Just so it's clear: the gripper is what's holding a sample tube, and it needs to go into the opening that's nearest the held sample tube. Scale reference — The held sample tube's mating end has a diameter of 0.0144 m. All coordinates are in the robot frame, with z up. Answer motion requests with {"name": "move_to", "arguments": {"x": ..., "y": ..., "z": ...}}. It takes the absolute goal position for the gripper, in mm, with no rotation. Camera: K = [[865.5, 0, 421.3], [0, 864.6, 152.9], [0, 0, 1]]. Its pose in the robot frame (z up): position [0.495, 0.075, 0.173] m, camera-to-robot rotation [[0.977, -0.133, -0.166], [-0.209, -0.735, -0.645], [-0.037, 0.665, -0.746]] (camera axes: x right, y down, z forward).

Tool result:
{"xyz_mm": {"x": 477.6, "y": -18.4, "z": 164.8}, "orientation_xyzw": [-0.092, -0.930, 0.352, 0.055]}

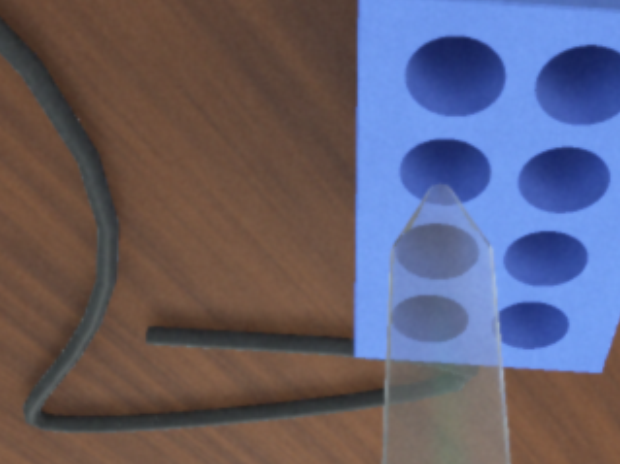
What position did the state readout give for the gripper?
{"x": 477.6, "y": -18.4, "z": 164.8}

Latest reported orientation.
[-0.092, -0.930, 0.352, 0.055]

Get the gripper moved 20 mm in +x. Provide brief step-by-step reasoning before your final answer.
Now at {"x": 477.6, "y": -18.4, "z": 164.8}
Move by {"x": 20.0, "y": 0.0, "z": 0.0}
x: 477.6 + 20.0 = 497.6
y: -18.4 + 0.0 = -18.4
z: 164.8 + 0.0 = 164.8
Answer: {"name": "move_to", "arguments": {"x": 497.6, "y": -18.4, "z": 164.8}}
